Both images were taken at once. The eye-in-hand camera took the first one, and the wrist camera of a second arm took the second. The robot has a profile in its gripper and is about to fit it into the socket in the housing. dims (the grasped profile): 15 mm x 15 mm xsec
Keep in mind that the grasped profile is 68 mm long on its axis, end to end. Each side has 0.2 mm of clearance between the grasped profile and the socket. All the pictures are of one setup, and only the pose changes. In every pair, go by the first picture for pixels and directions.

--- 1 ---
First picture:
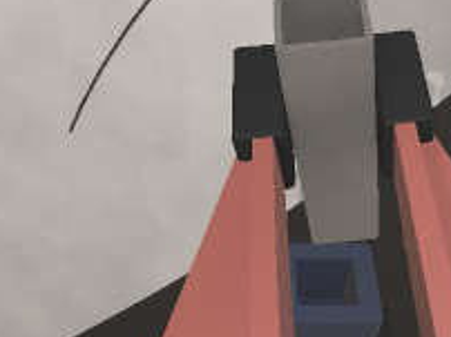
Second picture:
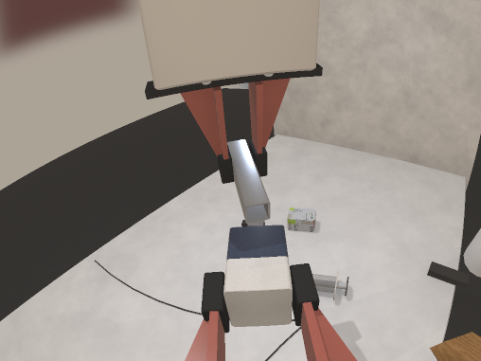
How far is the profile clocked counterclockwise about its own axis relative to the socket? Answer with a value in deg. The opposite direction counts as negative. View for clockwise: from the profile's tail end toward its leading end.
0
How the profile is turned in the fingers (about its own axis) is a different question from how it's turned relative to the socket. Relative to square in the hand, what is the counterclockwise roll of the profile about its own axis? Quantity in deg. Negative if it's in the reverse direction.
0
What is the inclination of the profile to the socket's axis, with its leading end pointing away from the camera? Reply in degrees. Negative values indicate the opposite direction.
15
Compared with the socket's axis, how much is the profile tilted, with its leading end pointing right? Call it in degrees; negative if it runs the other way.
9

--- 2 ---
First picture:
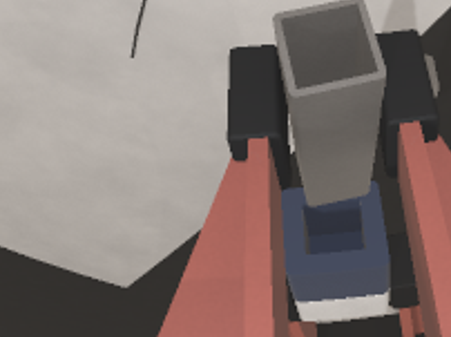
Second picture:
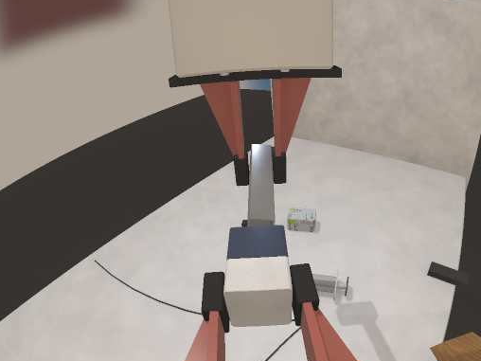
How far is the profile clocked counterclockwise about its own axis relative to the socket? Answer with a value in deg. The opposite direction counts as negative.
8
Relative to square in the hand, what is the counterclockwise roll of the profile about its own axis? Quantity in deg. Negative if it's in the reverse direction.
8
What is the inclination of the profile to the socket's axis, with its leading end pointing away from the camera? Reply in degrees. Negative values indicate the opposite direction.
15
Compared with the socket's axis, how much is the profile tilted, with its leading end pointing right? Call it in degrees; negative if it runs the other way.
-1

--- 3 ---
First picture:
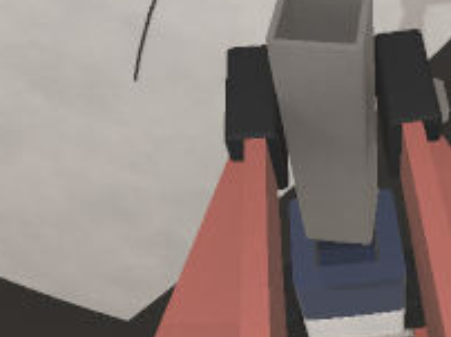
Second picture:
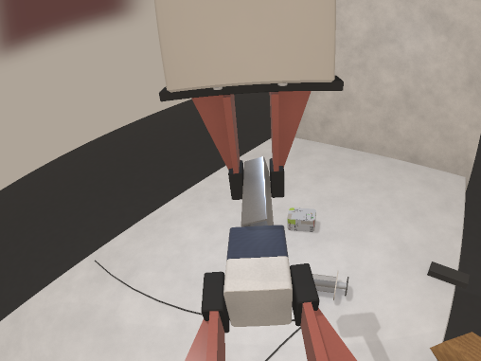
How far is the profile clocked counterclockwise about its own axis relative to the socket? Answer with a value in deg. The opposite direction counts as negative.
-13
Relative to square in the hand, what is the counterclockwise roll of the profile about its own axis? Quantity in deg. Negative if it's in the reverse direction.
-13
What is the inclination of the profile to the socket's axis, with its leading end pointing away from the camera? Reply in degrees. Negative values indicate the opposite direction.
3
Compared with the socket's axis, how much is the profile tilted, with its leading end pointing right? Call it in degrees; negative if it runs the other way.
0

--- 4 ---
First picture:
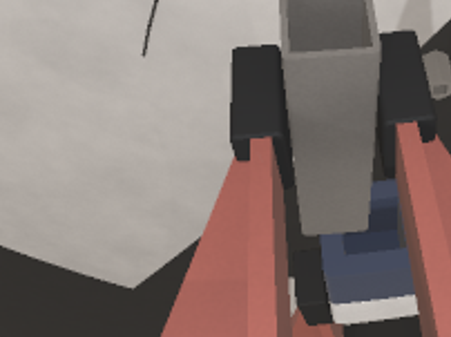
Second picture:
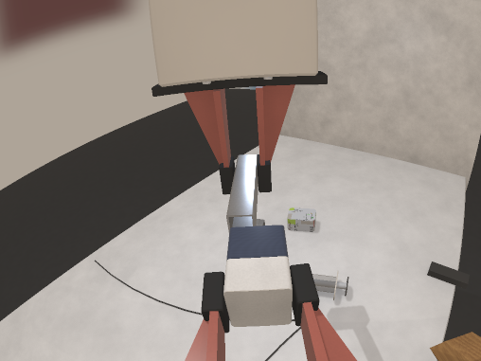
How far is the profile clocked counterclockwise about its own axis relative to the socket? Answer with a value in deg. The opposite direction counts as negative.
0
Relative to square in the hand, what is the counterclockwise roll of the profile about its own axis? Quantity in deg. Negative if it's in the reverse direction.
0
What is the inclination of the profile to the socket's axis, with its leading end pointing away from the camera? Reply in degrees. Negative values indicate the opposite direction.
3
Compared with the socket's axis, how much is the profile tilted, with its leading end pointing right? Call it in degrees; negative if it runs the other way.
-3

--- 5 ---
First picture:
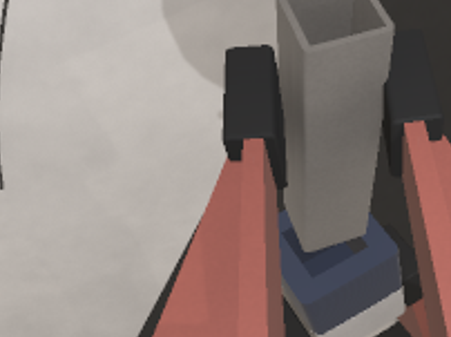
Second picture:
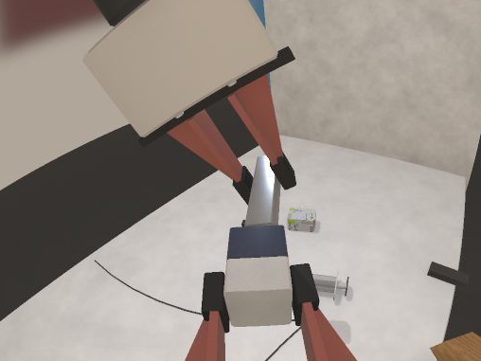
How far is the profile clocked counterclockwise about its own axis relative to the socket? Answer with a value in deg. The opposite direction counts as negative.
-10
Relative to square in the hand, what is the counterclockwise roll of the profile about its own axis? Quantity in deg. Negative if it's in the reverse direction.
17
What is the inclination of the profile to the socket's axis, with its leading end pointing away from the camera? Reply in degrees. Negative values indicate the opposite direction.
4
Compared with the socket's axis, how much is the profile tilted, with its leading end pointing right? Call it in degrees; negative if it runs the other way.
-8
